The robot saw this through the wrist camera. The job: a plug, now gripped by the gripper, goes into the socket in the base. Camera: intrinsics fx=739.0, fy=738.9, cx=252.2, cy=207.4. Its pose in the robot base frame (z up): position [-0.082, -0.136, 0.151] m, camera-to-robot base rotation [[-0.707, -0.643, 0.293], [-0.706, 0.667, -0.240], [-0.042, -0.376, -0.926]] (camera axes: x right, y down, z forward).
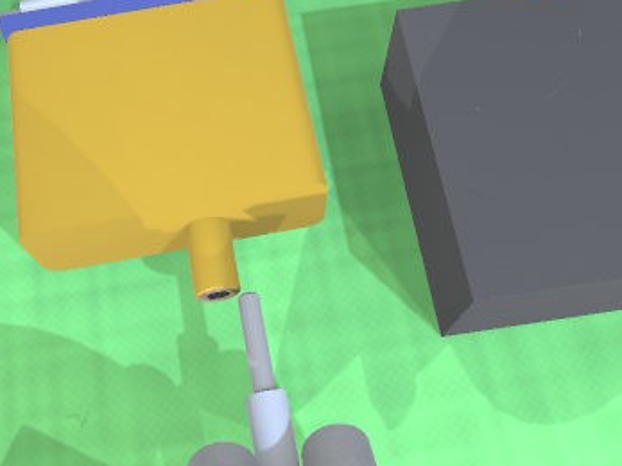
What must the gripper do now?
Shift the plug 5.3 mm left and 2.4 mm to the far side. Then slide it straight in.

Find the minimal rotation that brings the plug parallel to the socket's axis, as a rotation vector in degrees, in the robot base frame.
[0, 0, 0]

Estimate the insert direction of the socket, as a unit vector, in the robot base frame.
[0.82, -0.58, 0.00]

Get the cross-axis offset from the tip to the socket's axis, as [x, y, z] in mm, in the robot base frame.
[3.1, 4.4, -2.3]

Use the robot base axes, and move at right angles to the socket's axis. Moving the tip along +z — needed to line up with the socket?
no
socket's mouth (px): (218, 295)
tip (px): (247, 294)
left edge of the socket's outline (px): (206, 297)
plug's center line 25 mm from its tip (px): (272, 435)
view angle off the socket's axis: 74°
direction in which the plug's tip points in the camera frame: [-0.17, -0.91, 0.38]
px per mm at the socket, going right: 5.4
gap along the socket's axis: 1.5 mm
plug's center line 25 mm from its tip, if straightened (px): (272, 435)
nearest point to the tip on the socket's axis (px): (219, 302)
